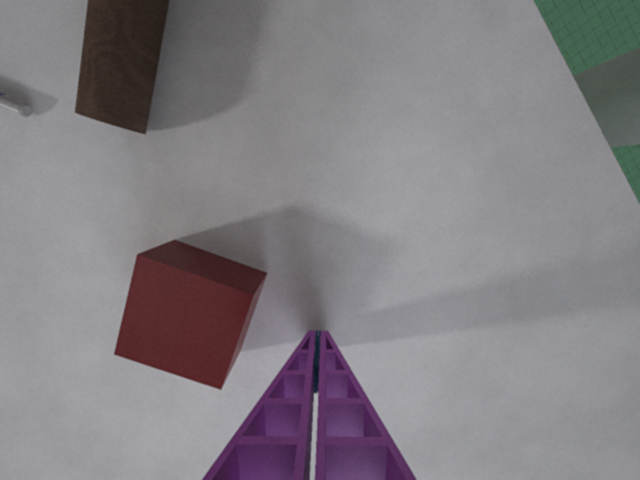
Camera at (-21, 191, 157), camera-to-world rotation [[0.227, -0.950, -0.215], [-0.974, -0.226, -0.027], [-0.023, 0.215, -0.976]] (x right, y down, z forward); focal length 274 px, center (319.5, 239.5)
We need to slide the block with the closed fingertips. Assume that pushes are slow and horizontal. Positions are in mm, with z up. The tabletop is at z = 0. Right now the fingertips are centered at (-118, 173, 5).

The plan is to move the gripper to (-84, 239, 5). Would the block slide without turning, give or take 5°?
No.

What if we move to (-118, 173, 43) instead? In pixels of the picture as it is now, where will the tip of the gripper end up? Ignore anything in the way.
(316, 388)
